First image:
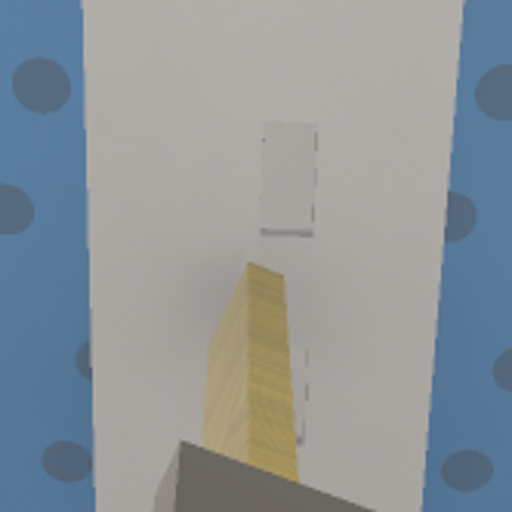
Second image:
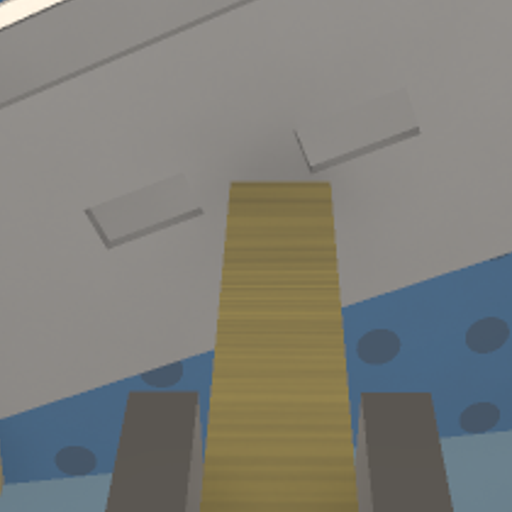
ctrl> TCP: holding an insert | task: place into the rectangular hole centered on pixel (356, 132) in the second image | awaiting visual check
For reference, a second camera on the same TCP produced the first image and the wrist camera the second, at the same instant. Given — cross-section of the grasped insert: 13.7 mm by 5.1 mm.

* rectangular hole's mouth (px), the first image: (281, 396)
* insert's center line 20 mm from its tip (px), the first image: (245, 387)
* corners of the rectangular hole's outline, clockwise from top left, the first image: (257, 345), (308, 347), (304, 446), (254, 444)
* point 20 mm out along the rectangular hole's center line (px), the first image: (281, 481)
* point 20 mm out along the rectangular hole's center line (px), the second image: (368, 208)
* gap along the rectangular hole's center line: 0.3 mm
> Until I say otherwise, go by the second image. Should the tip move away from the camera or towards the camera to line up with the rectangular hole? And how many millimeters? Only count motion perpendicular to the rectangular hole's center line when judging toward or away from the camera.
8.5 mm towards
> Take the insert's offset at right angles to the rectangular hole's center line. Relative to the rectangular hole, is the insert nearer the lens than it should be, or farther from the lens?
Farther
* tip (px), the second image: (280, 198)
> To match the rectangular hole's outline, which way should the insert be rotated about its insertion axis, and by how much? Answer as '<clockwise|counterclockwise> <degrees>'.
counterclockwise 22
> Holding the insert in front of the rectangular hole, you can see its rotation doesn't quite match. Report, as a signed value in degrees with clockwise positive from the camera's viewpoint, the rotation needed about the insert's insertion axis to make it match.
-22 degrees
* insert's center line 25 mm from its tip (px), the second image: (279, 298)
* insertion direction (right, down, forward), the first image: [0.03, -0.33, 0.94]
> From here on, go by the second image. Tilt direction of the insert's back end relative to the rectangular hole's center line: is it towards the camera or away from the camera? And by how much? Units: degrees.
1 degree towards
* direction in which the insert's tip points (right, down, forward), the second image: [0.01, -0.65, 0.76]
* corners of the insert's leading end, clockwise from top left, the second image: (230, 181), (330, 181), (329, 215), (231, 215)
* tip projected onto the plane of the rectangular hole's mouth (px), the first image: (245, 310)
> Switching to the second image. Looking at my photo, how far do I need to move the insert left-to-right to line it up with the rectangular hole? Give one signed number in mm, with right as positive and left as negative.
+11.0 mm
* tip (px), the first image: (245, 311)
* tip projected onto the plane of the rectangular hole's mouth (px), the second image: (280, 197)
